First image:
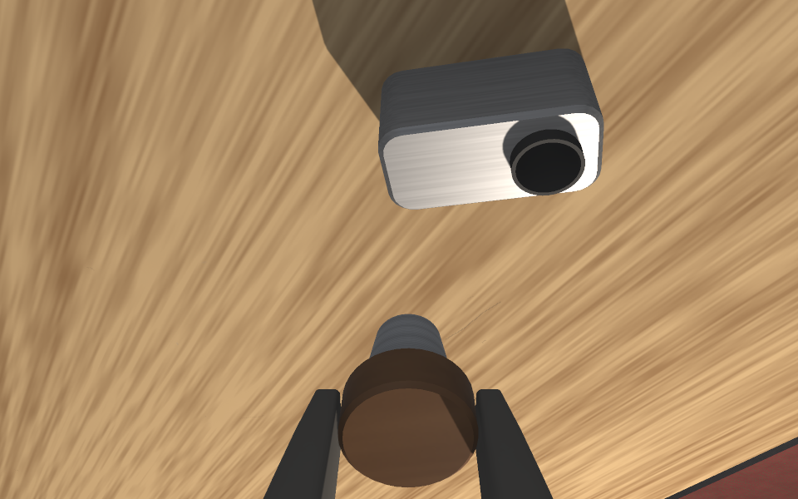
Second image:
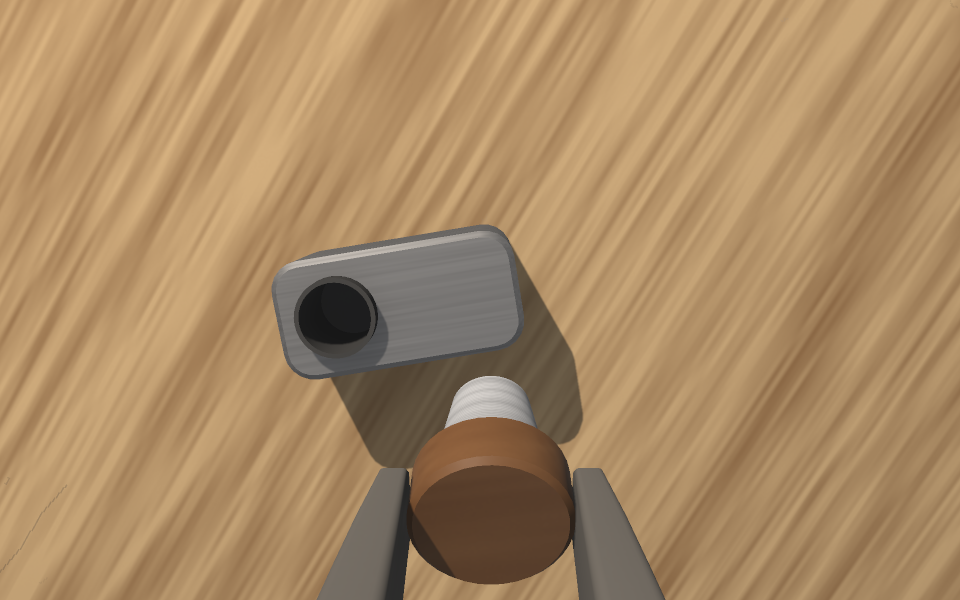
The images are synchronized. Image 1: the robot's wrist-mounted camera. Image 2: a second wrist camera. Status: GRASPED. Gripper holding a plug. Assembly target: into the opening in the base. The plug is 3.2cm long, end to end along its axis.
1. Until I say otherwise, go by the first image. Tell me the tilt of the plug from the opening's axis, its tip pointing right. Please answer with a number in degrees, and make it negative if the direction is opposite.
-3
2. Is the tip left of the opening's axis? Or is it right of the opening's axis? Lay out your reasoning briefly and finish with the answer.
Tip at [408, 341], opening at [548, 168]
Gap along the axis ≈ 70.0 mm
Pushed straight in, it lands at [409, 153]
Its miss has a component of 136.1 px left
Scale that way ≈ 3.24 px/mm
Offset = 136.1 / 3.24 = 42.0 mm
Answer: Left
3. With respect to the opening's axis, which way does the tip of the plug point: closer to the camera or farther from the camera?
Farther
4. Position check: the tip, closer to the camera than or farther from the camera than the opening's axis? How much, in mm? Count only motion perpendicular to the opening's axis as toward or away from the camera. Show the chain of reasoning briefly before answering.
The first image: tip at [408, 341], opening at [548, 168]
The second image: tip at [491, 408], opening at [334, 318]
Let g be the gap along the axis, d the offset away from the first image's camera, and s the offset to the right in the first image
s ≈ -42.0 mm
In the first image it looks 32.0 mm out along the axis: 0.66 g + 0.74 d + 0.11 s = 32.0
In the second image it looks 33.4 mm across the axis (down is positive): -0.84 d - 0.55 s = 33.4
Solving: g = 69.2 mm, d = -12.3 mm
Answer: 12.3 mm closer
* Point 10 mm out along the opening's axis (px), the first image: [552, 189]
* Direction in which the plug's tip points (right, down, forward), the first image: [0.00, -0.46, 0.89]
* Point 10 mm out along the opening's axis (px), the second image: [327, 325]
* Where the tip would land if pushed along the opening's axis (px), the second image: [489, 338]
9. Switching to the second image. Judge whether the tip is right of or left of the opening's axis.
Right
